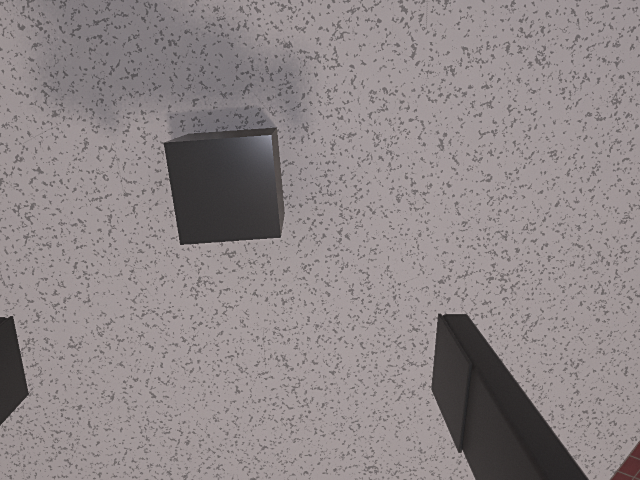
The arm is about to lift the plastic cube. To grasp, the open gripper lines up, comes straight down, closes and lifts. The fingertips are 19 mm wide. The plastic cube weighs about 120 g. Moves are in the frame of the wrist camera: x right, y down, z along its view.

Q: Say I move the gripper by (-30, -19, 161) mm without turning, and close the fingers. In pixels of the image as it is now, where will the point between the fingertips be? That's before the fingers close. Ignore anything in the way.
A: (230, 250)

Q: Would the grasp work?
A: No

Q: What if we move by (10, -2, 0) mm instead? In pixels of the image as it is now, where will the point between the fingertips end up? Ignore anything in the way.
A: (277, 345)

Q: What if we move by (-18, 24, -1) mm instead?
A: (145, 468)

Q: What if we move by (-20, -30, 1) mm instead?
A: (137, 216)

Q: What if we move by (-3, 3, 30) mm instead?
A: (241, 339)
